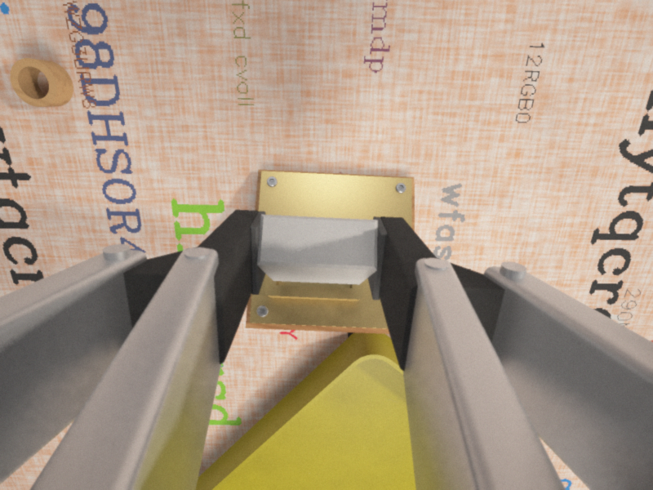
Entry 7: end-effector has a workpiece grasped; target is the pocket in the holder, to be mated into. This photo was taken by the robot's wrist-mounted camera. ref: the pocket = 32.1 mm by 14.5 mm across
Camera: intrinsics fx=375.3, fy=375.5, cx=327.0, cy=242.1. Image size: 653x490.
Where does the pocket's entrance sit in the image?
[315, 269]
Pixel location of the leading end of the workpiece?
[317, 264]
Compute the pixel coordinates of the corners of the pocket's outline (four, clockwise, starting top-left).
[278, 251], [353, 254], [352, 288], [276, 284]
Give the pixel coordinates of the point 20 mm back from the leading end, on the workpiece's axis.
[317, 255]
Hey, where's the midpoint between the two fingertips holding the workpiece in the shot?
[318, 244]
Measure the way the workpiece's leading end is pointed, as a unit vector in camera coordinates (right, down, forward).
[-0.03, 0.20, 0.98]
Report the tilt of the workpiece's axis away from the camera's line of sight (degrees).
8
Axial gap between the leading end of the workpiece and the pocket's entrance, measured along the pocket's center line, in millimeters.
Hard to tell from nearly end-on: about 10 to 27 mm. A side view would help.
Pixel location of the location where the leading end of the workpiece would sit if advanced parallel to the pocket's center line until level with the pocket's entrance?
[317, 271]
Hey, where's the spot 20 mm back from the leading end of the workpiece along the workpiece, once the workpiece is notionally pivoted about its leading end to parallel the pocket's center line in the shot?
[317, 255]
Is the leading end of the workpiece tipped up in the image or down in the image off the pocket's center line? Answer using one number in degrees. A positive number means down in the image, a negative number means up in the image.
0
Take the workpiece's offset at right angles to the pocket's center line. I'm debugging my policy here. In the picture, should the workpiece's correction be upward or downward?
Upward
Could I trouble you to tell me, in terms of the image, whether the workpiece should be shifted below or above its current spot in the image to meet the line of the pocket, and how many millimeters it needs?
Above, 0.8 mm
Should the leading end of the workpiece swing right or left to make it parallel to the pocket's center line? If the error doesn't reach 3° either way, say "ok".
ok
